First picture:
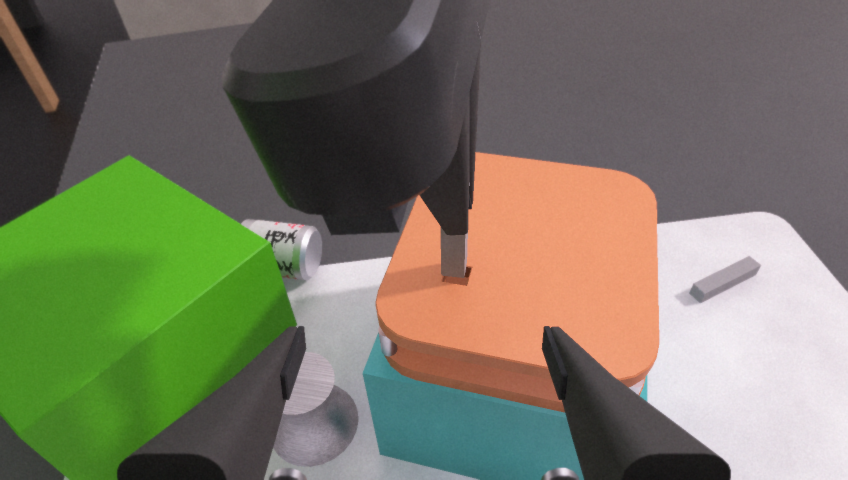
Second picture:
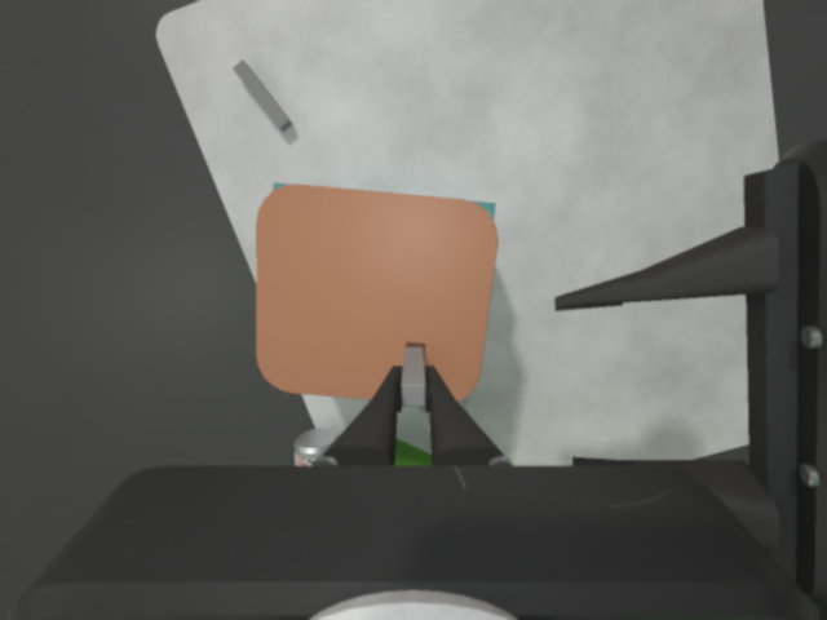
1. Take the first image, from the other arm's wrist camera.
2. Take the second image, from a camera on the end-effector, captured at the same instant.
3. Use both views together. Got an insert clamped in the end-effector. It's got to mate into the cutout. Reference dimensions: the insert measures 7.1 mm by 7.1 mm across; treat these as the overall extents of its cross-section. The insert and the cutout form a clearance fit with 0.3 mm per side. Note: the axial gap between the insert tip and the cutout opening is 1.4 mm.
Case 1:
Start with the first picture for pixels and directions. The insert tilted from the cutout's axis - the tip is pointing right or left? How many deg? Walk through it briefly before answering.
Tip at (454, 269)
10 mm back along its center line: (454, 246)
If it were straight, that would be at (454, 246)
The difference has a component of 0.1 px right
At about 3.35 px/mm, that's 0.1 / 3.35 = 0.0 mm
Its back end leans asin(0.0 / 10) = 0° that way
=> 0°
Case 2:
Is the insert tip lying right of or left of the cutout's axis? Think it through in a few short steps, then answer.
Tip at (454, 269), cutout at (456, 273)
Gap along the axis ≈ 1.4 mm
Pushed straight in, it lands at (454, 272)
Its miss has a component of 2.6 px left
Scale that way ≈ 3.21 px/mm
Offset = 2.6 / 3.21 = 0.8 mm
=> Left
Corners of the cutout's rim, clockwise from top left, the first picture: (447, 263), (471, 267), (466, 285), (442, 280)
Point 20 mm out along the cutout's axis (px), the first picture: (457, 227)
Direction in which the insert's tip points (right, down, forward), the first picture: [0.03, 0.70, 0.71]
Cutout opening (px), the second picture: (415, 352)
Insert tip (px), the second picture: (413, 355)
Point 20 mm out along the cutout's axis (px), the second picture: (415, 371)
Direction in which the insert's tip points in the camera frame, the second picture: [0.00, -0.21, 0.98]
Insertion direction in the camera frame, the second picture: [0.00, -0.21, 0.98]
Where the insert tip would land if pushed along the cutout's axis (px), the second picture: (413, 354)
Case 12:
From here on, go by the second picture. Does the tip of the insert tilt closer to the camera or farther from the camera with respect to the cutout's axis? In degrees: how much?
0°
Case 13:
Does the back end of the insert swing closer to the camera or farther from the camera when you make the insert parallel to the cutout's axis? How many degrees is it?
0°
